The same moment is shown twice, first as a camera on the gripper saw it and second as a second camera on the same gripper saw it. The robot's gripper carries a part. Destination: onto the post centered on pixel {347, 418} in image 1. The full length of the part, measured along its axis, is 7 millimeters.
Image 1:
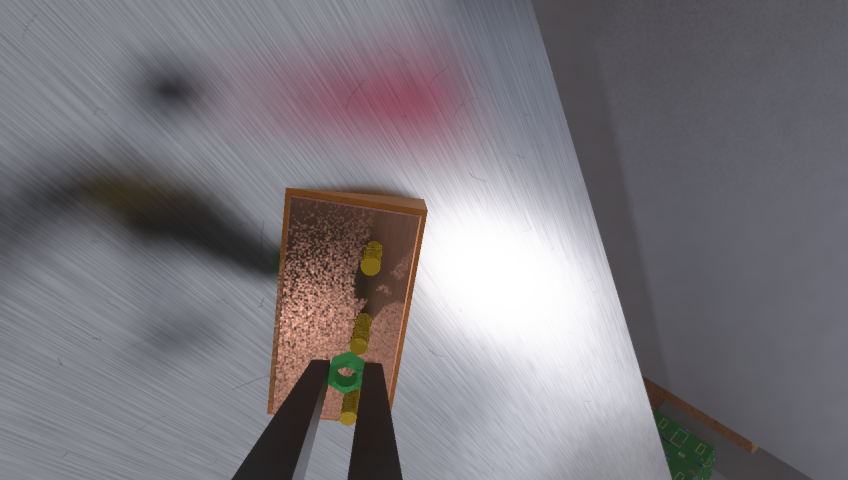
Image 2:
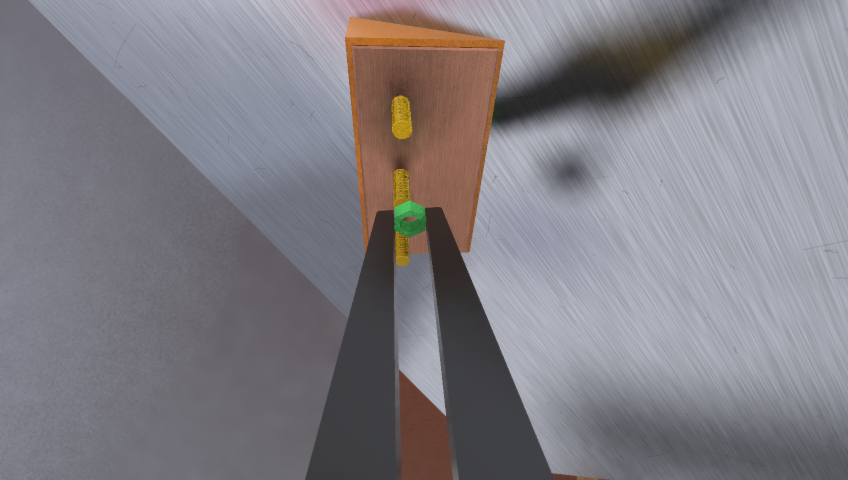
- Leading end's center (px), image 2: (409, 214)
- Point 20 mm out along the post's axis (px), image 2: (403, 157)
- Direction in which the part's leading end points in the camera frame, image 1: [-0.06, -0.27, 0.96]
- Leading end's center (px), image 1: (347, 366)
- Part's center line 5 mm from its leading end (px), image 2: (410, 221)

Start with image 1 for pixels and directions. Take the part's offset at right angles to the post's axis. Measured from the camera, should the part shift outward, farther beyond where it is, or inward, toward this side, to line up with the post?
Outward

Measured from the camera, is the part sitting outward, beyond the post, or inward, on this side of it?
Inward
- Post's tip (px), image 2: (402, 130)

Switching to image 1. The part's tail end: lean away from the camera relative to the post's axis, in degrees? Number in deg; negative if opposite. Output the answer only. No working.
0
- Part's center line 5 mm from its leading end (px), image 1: (346, 374)
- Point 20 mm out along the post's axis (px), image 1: (341, 455)
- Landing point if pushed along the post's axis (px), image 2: (408, 199)
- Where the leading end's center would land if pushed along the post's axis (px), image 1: (350, 352)
